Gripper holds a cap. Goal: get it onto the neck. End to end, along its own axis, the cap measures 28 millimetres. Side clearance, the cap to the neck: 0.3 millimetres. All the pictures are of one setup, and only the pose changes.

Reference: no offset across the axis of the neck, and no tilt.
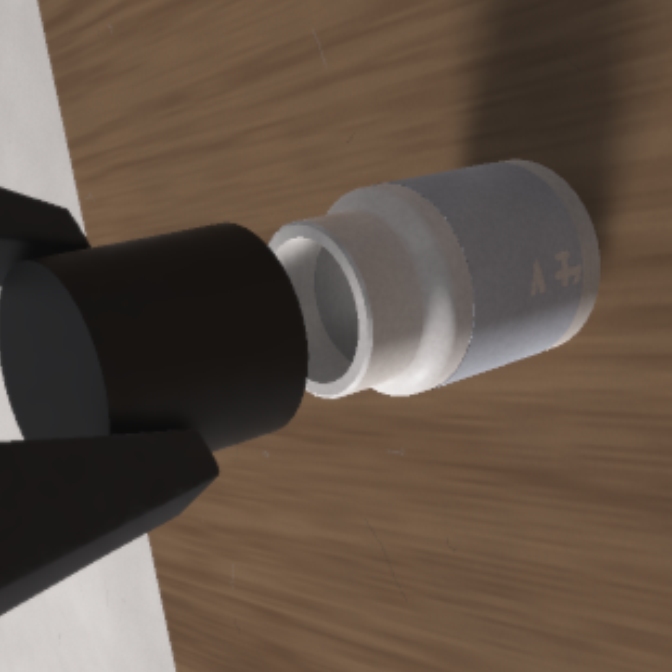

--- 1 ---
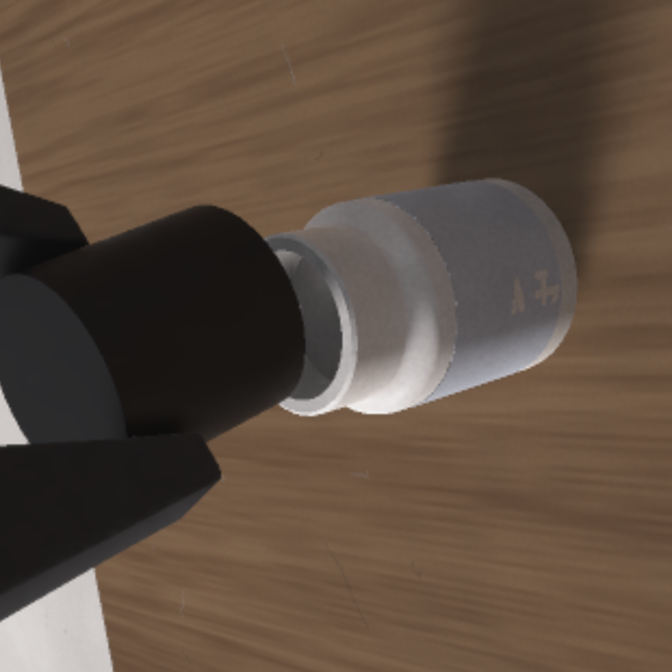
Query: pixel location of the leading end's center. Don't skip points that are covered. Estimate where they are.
(231, 307)

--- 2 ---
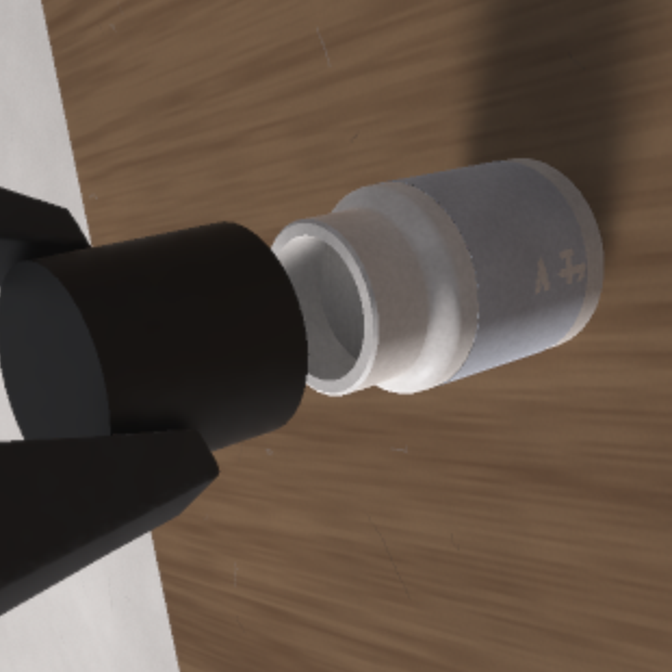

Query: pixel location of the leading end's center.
(242, 327)

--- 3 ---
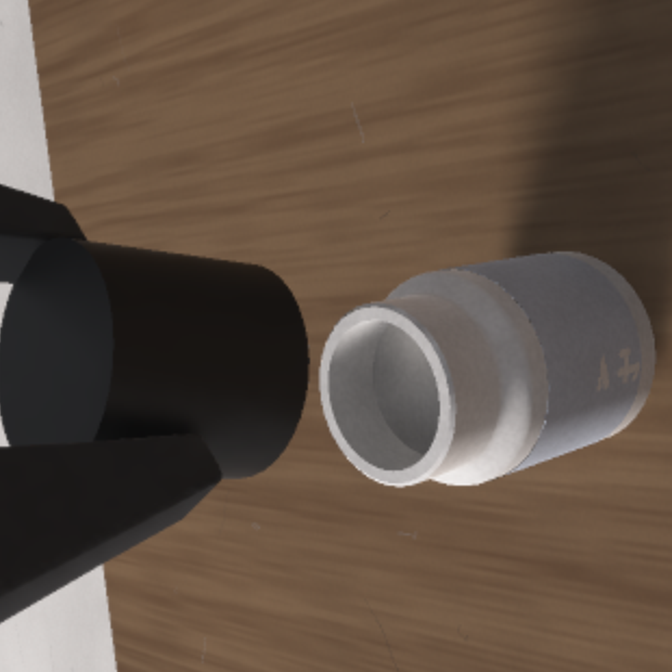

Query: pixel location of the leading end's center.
(241, 370)

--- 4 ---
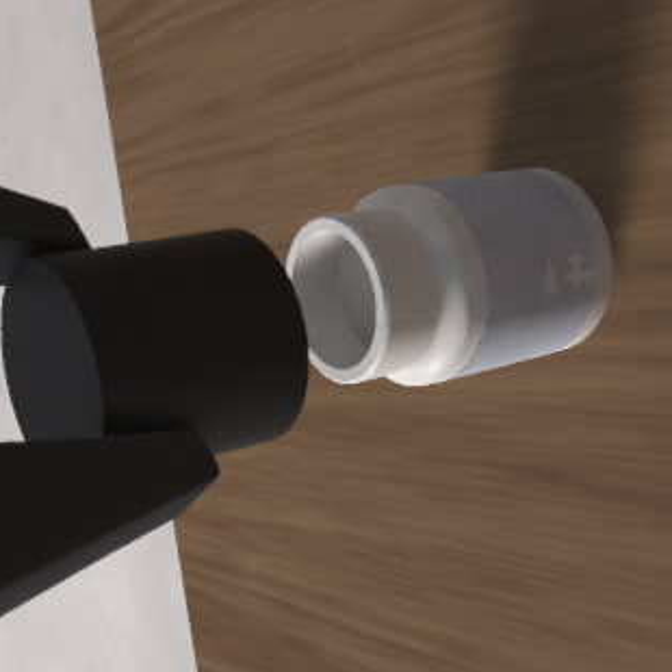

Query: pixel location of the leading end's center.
(246, 335)

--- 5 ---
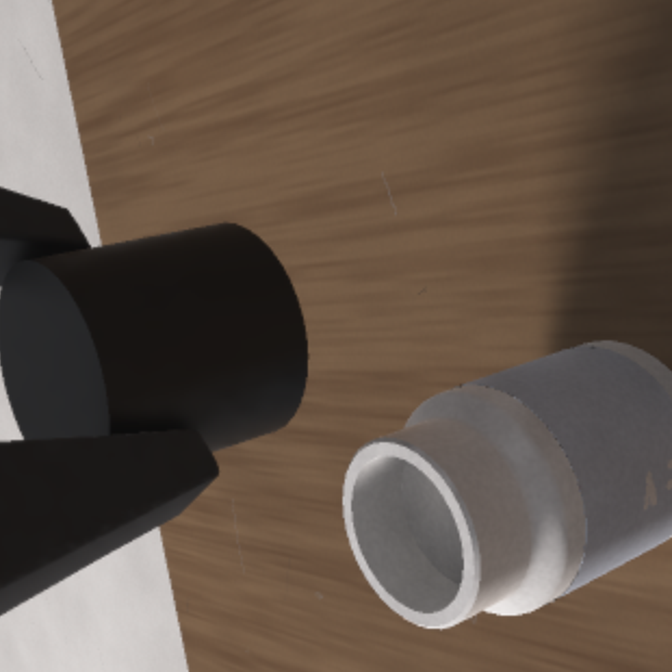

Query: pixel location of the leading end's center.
(242, 328)

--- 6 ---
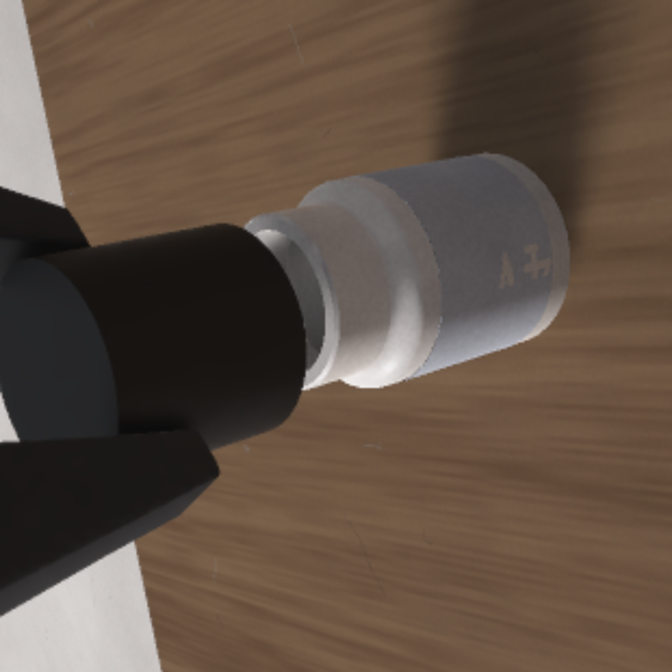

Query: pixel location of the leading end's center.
(236, 329)

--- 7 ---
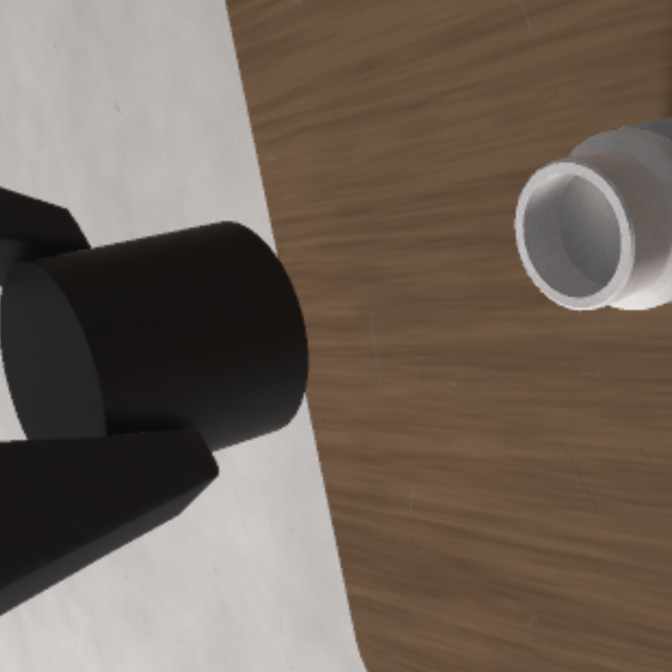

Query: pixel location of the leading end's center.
(245, 327)
